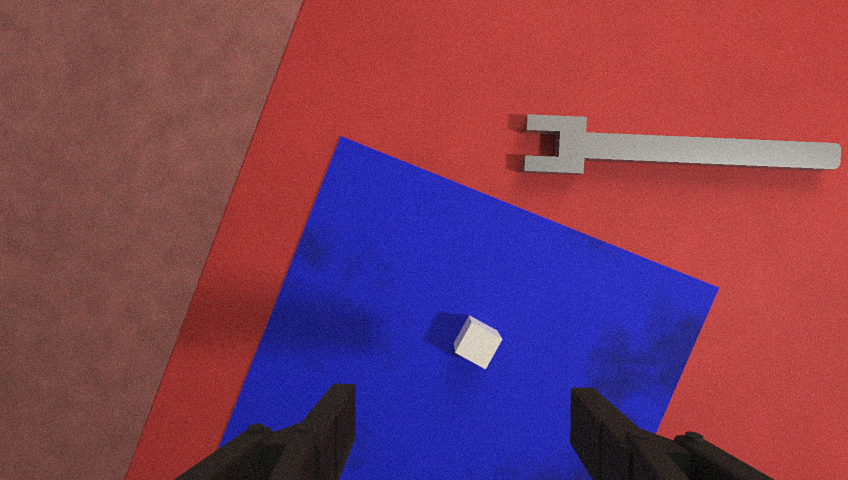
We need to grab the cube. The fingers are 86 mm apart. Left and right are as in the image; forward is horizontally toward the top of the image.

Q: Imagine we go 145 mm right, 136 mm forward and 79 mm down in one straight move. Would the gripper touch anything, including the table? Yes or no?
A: No
